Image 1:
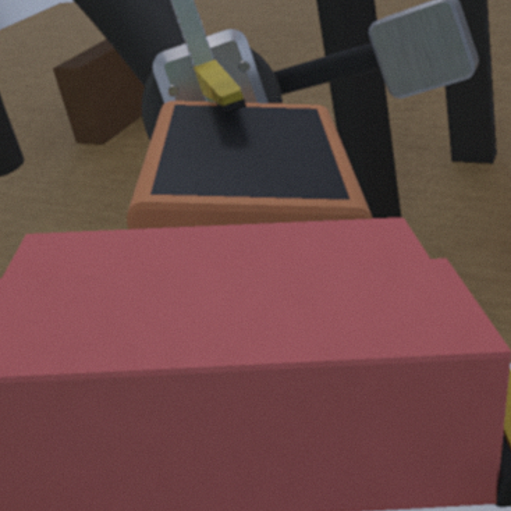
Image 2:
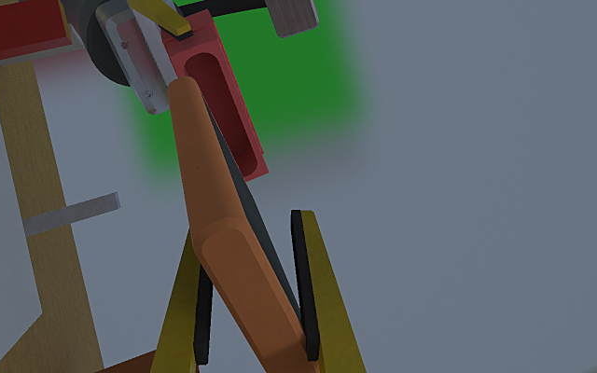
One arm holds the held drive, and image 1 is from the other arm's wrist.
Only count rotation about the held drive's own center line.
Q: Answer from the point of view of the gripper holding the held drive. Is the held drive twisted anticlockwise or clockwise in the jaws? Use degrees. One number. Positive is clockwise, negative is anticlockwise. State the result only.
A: -21
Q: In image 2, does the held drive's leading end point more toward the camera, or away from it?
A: away
